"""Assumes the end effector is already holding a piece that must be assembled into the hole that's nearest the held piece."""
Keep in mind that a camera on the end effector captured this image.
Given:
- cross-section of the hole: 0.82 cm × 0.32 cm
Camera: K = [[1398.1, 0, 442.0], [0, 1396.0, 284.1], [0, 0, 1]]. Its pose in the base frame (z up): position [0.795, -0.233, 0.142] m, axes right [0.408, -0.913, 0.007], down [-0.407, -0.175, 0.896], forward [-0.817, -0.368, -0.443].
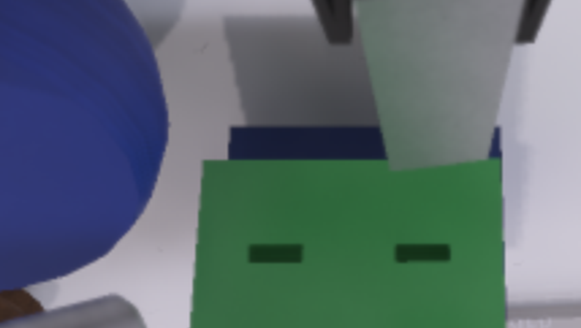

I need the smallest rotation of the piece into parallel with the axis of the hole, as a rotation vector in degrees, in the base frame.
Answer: [-1, 2, 0]

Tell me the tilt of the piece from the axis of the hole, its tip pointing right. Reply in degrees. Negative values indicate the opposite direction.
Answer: 0.3

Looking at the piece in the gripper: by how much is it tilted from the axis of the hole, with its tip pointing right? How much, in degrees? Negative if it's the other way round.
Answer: 0.3

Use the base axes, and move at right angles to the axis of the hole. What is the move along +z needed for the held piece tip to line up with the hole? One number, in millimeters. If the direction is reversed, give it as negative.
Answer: 1

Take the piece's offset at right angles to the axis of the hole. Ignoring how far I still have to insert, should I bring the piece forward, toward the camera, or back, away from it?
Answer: I should bring it forward.

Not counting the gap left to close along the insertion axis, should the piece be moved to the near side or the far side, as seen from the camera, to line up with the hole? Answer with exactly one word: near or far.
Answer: near

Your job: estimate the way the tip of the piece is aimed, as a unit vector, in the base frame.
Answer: [-0.91, -0.41, -0.04]

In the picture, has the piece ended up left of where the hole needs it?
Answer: No

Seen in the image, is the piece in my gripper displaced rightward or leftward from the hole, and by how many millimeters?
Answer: Rightward, 2 mm

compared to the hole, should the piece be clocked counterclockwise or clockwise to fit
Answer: clockwise

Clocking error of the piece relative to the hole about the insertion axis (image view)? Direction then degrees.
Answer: CCW 7.8 deg

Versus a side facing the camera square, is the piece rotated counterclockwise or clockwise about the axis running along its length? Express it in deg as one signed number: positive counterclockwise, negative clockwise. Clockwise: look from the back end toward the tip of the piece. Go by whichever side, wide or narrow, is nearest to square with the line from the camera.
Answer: 7.4

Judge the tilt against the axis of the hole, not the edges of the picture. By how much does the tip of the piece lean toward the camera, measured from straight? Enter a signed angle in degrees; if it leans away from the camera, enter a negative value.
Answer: -2.2°

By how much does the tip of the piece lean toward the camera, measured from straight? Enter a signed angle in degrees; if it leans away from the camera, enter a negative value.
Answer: -2.2°

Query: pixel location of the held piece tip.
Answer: [433, 158]

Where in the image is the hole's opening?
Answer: [422, 252]

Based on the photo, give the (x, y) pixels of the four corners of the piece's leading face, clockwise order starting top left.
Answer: [403, 153], [460, 145], [463, 163], [405, 170]

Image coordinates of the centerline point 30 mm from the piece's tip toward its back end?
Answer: [431, 28]

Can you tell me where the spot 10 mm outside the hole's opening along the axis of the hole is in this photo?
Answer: [422, 220]

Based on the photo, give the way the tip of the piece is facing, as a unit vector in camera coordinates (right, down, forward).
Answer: [0.00, 0.41, 0.91]

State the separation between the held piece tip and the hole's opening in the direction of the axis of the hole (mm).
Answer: 26 mm

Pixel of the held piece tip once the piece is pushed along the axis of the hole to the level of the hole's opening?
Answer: [433, 248]

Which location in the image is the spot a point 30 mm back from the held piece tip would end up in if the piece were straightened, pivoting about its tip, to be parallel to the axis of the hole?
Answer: [432, 20]
